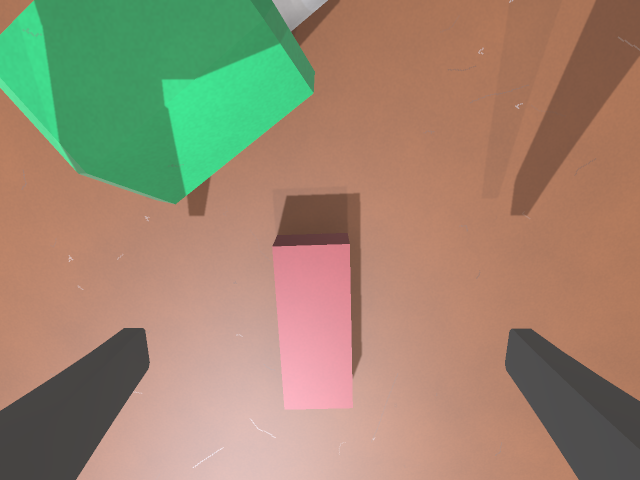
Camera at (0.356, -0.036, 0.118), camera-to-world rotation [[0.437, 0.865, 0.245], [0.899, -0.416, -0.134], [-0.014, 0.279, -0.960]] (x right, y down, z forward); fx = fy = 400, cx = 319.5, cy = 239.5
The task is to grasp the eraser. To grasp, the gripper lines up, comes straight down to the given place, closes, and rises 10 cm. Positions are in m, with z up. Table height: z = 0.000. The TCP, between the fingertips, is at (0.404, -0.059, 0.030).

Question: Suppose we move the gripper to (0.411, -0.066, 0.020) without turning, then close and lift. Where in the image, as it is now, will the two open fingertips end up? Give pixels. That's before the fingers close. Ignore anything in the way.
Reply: (156, 358) and (476, 359)

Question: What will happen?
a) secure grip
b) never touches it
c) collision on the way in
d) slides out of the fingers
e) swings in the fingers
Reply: b

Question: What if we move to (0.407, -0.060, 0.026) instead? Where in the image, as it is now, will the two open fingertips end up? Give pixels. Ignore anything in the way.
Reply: (158, 350) and (499, 351)
